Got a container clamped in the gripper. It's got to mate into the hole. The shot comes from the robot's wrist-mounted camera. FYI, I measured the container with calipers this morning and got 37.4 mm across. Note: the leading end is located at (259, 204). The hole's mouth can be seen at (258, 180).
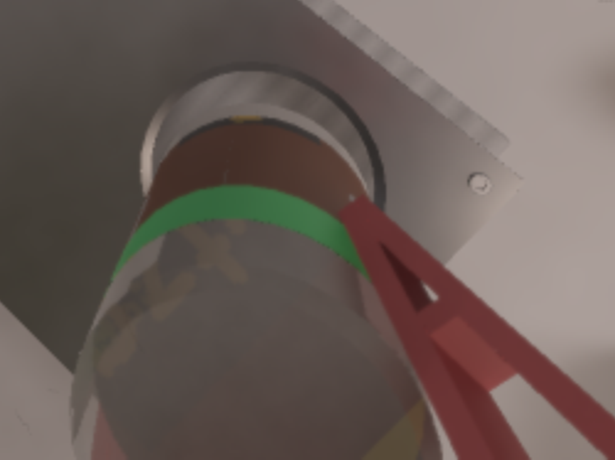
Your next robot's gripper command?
It's lined up and straight, so push it straight in.
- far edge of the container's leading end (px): (254, 296)
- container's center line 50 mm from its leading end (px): (251, 348)
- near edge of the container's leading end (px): (264, 112)
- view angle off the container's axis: 20 degrees
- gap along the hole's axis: 18.8 mm
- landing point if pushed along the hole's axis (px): (261, 170)
